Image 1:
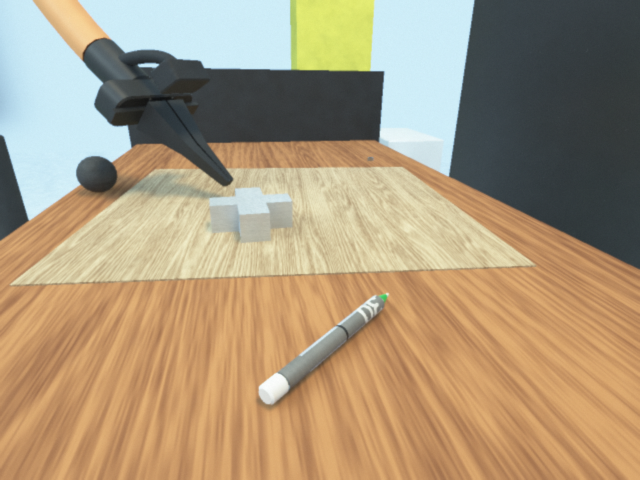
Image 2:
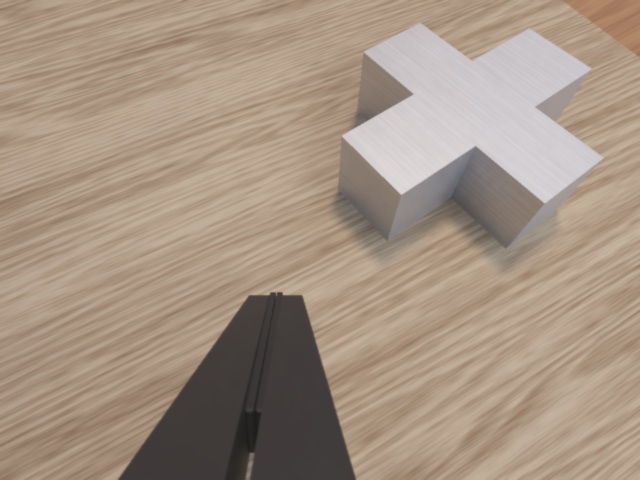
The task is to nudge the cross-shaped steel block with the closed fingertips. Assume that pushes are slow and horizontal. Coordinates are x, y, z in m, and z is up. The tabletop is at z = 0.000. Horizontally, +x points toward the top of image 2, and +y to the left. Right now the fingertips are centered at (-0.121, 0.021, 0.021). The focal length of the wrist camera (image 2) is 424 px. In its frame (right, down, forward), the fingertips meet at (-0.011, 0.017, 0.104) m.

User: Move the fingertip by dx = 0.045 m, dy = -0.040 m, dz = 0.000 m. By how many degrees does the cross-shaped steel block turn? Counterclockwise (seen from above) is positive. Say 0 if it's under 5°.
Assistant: 0

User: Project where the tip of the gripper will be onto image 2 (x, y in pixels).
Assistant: (418, 165)

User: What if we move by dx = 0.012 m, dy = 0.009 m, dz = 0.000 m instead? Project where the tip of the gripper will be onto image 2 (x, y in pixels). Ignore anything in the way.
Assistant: (246, 264)

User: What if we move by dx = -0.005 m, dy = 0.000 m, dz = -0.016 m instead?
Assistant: (281, 345)
